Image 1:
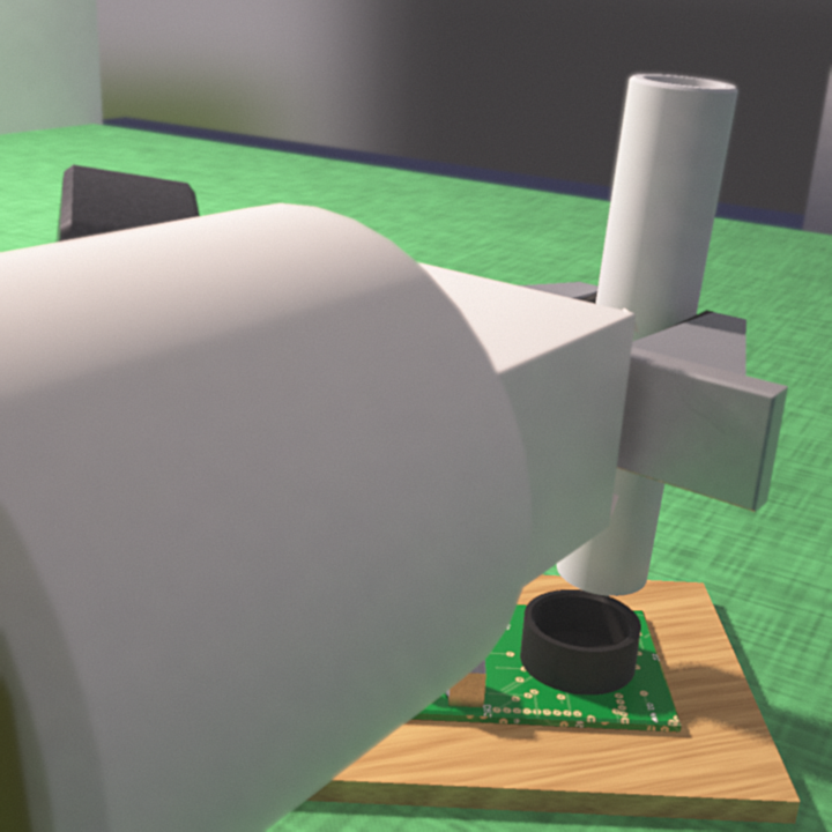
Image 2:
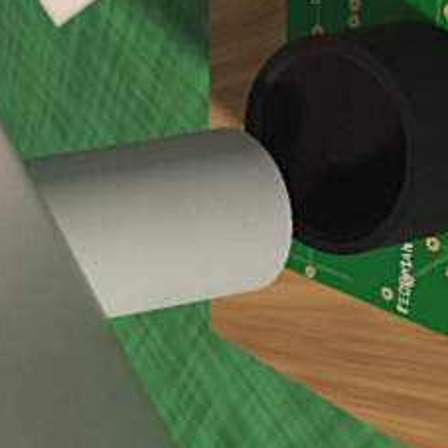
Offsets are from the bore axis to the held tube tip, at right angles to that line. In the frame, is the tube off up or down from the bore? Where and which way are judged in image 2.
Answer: down

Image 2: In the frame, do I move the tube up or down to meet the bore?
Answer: up

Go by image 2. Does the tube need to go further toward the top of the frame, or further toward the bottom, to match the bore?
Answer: Further toward the top

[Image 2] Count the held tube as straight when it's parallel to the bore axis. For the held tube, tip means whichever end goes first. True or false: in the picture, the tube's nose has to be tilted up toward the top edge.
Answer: True

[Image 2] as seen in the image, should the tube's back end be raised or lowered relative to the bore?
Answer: it should be lowered.

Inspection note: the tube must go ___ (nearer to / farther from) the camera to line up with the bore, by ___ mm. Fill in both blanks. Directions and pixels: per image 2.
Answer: Nearer to, 6.9 mm

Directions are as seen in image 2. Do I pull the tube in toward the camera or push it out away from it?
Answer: Pull it in toward the camera, 6.9 mm.
